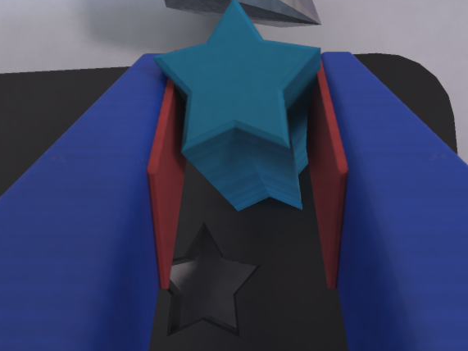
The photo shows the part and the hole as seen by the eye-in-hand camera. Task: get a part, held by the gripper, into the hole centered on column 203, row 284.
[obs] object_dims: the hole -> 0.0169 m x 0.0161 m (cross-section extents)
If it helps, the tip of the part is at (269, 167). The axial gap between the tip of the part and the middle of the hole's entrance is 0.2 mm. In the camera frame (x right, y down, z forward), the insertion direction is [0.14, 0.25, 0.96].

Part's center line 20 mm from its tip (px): (257, 137)
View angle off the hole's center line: 11°
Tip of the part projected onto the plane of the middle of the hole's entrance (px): (269, 167)
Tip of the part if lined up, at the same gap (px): (203, 284)
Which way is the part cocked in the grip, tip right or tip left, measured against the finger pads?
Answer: Right
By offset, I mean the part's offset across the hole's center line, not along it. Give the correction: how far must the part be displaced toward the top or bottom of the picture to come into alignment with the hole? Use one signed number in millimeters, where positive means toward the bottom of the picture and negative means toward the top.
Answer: +18.2 mm
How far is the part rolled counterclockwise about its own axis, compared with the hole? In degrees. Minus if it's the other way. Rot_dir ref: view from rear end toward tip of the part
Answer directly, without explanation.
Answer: 0
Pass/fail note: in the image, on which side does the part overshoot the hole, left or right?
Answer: Right
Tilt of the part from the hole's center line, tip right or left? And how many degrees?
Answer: 0°
